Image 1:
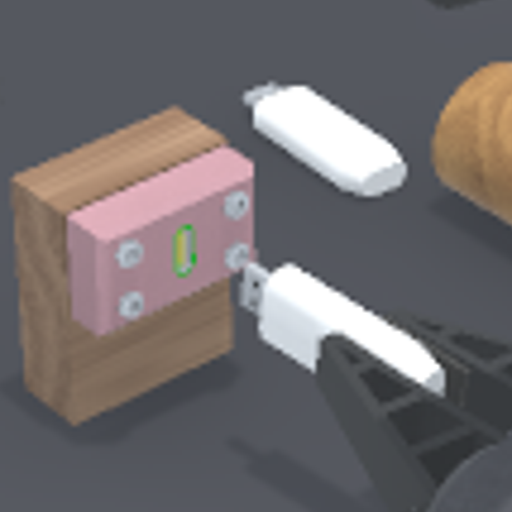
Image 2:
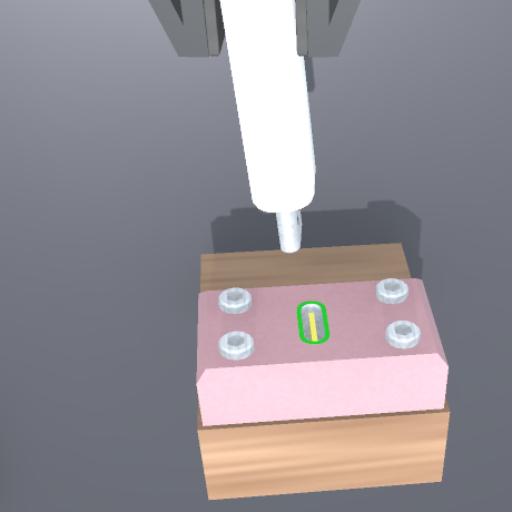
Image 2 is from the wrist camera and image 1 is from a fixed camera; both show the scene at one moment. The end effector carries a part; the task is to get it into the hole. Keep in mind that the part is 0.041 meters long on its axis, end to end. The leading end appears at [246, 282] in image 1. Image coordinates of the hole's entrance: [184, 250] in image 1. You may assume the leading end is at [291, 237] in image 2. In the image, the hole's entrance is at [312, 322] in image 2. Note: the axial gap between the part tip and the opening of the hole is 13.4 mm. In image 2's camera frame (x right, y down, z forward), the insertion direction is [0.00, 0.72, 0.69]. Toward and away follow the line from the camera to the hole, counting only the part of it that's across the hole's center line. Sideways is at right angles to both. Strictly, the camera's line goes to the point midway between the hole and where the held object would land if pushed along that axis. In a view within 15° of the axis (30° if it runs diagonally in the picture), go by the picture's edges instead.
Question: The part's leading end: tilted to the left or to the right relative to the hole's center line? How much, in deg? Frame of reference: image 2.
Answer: 5 degrees right
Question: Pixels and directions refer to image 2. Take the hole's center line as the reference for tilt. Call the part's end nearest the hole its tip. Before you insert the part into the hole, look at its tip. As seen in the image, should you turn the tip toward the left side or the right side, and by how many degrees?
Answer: The left side, 5 degrees
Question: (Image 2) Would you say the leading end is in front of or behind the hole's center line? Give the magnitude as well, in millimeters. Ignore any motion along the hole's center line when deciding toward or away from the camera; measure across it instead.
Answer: 0.5 mm behind
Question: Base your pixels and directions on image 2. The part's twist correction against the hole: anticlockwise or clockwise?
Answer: The twist correction is anticlockwise.
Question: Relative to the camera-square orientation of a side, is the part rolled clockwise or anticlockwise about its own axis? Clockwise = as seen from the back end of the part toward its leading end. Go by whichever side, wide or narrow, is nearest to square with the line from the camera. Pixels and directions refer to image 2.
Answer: clockwise
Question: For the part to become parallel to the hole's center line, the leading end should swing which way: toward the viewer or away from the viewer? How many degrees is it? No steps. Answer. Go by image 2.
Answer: 2 degrees away
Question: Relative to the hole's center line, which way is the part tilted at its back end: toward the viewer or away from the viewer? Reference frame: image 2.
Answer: away
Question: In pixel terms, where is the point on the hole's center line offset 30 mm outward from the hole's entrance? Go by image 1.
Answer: [301, 329]
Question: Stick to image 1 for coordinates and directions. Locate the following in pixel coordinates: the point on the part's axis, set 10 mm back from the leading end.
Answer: [289, 309]
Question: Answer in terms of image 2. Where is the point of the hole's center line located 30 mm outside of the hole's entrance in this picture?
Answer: [307, 114]
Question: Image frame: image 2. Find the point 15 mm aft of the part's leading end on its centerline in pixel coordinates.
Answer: [276, 124]
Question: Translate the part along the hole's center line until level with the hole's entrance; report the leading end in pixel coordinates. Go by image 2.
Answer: [295, 320]
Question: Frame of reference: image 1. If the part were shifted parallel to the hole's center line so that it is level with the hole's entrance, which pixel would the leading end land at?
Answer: [196, 248]
